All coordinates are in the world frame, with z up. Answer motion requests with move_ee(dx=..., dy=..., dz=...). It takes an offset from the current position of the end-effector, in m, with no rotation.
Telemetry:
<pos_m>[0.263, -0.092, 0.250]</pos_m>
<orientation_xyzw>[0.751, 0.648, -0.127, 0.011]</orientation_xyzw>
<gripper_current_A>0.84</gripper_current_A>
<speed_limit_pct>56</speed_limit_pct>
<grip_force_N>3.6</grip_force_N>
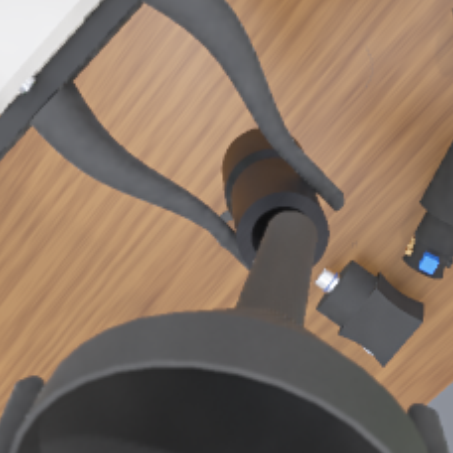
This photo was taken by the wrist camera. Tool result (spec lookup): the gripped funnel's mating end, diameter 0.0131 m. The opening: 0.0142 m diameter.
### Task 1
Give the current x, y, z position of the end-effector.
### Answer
[0.263, -0.092, 0.250]
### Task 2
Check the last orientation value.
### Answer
[0.751, 0.648, -0.127, 0.011]
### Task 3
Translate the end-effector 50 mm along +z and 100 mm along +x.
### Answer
move_ee(dx=0.100, dy=0.000, dz=0.050)
